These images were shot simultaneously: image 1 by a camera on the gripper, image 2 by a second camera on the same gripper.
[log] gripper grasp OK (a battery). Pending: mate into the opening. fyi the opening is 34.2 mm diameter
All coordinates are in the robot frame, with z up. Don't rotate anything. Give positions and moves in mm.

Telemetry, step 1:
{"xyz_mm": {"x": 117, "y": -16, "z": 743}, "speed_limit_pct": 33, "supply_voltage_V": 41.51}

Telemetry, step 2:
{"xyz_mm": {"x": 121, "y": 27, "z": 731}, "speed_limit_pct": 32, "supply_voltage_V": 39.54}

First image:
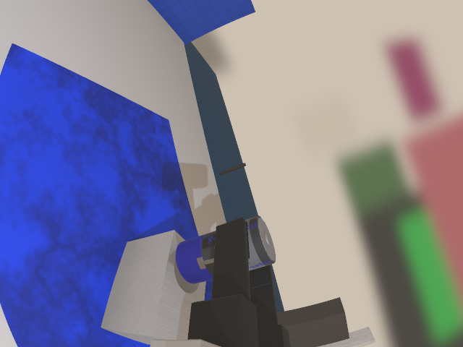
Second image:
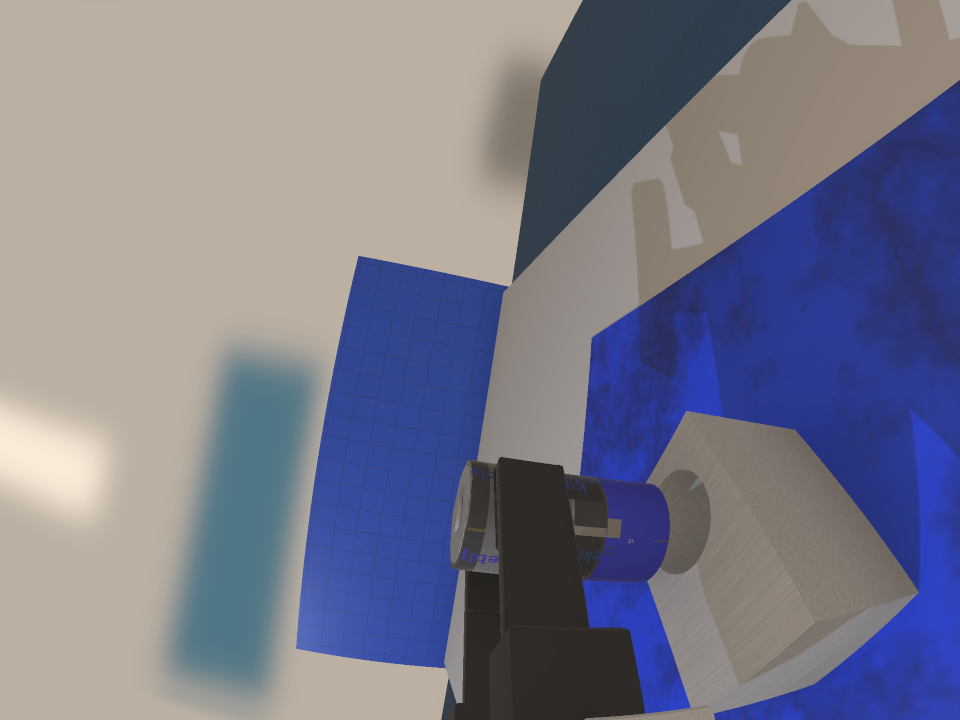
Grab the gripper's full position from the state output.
{"x": 121, "y": 27, "z": 731}
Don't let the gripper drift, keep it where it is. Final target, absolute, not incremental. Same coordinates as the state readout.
{"x": 121, "y": 27, "z": 731}
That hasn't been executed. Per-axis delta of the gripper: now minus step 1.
{"x": 4, "y": 43, "z": -12}
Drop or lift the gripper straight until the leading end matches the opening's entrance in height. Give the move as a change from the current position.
{"x": 0, "y": 0, "z": -7}
